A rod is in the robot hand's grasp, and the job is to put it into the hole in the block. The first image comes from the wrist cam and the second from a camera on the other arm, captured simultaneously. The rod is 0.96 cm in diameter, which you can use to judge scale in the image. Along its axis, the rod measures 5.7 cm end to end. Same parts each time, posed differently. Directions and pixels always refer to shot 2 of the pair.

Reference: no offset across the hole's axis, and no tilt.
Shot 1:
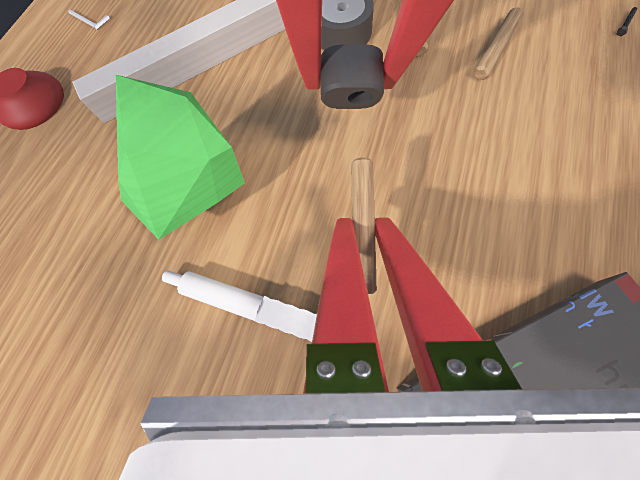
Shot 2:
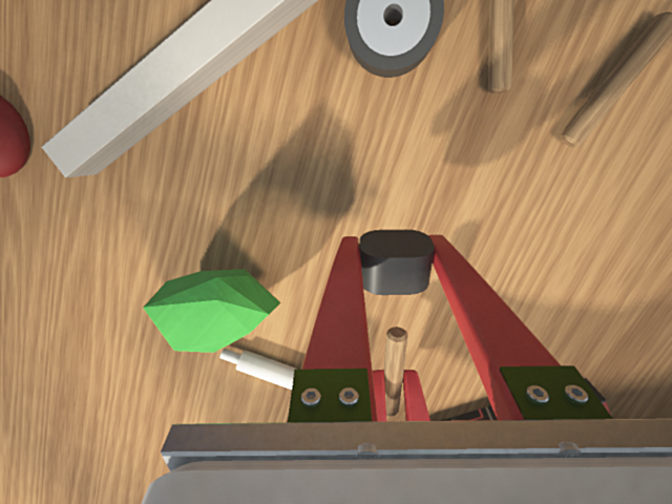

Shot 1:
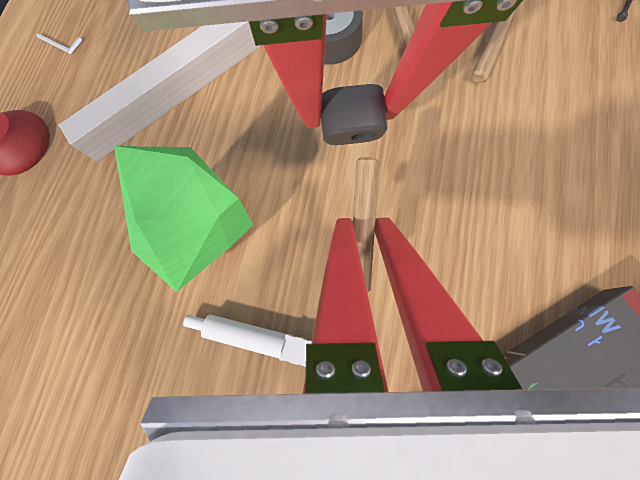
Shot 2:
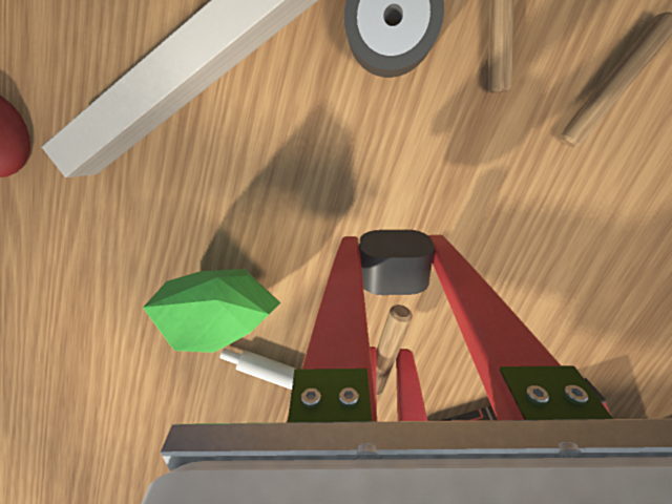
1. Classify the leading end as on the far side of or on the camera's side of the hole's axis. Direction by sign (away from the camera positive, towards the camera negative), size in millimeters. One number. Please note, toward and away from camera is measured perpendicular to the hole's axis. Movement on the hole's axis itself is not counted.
-5.4

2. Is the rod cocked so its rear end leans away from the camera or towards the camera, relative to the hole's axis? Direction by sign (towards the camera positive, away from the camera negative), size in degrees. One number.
-3

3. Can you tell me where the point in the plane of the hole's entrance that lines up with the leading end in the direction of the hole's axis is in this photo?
(404, 290)

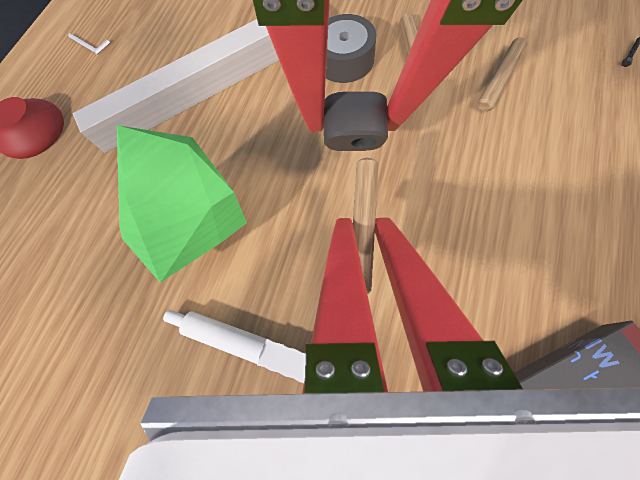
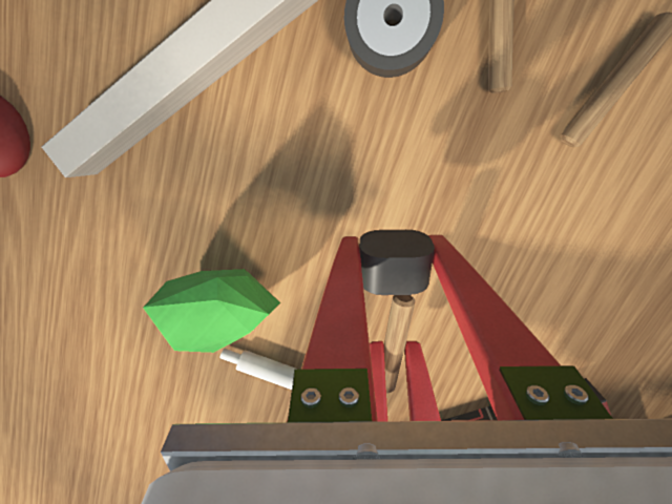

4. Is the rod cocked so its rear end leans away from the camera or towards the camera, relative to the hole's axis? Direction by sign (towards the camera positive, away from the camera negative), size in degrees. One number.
2

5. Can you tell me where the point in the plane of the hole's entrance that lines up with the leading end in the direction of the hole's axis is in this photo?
(405, 281)

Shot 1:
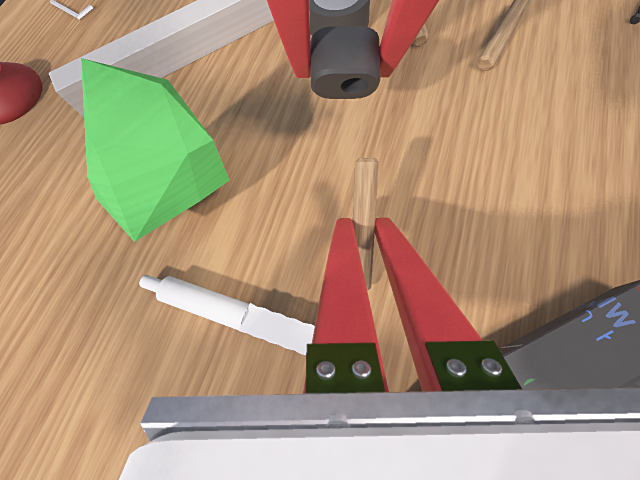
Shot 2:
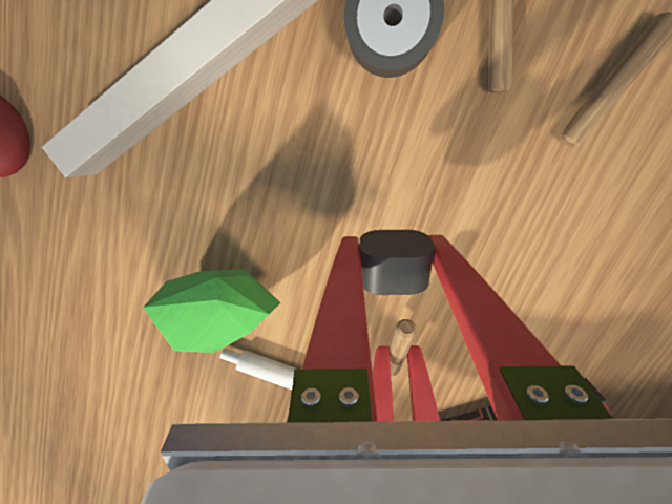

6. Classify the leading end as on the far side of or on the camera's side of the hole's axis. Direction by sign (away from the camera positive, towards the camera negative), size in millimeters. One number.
4.5

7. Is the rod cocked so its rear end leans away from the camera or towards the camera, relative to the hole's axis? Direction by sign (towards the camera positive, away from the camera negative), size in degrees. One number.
-20

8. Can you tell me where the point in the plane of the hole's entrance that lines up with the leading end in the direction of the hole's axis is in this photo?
(412, 276)
